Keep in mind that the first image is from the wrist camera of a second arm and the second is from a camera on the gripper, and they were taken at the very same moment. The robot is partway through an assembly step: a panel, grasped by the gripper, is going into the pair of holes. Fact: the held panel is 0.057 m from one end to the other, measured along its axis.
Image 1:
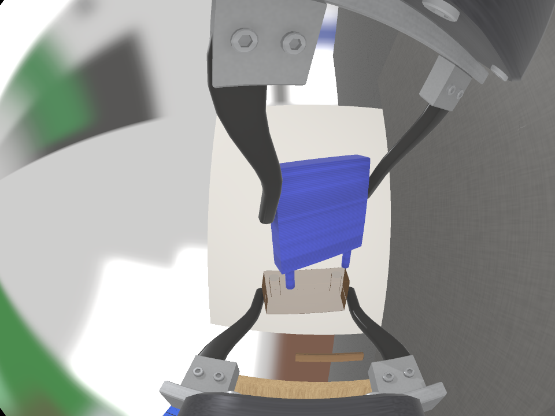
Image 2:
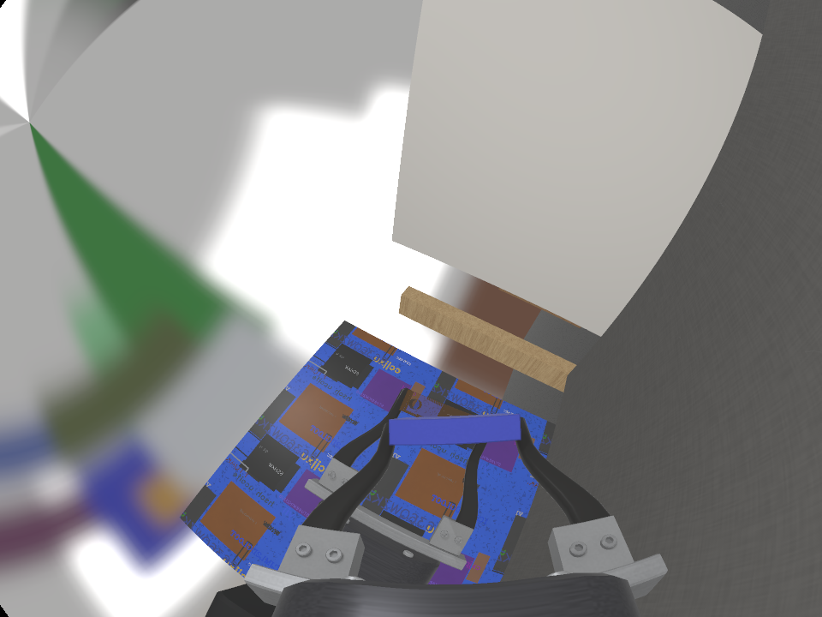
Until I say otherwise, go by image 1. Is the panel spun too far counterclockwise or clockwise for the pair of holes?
Counterclockwise

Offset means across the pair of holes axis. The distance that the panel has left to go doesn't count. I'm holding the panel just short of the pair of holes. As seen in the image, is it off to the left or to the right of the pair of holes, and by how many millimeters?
To the right, 7.0 mm

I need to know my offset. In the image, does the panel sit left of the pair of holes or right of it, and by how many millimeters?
Right of it, 7.0 mm

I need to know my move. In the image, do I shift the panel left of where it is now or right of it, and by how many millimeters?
Left of it, 7.0 mm

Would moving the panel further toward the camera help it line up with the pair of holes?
No
